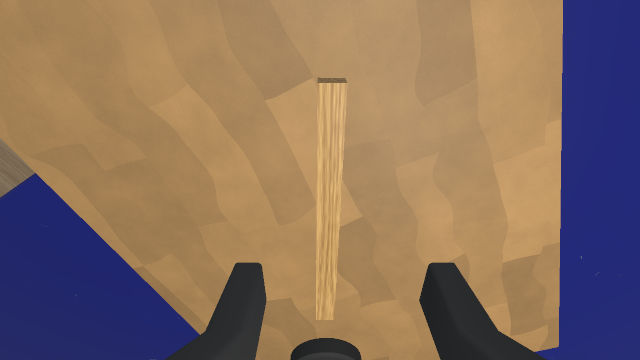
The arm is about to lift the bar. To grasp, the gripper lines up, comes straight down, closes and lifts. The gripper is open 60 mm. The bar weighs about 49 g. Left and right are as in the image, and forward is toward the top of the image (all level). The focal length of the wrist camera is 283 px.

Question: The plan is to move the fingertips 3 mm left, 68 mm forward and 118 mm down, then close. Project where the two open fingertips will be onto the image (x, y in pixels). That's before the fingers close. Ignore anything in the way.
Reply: (281, 54) and (378, 54)

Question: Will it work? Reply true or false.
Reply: false

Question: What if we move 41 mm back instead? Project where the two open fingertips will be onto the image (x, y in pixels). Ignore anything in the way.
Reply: (273, 346) and (407, 346)

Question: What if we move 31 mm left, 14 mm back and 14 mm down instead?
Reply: (203, 280) and (338, 280)

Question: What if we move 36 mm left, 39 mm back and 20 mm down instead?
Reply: (207, 305) and (325, 305)

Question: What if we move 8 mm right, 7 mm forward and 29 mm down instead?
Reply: (292, 221) and (423, 221)
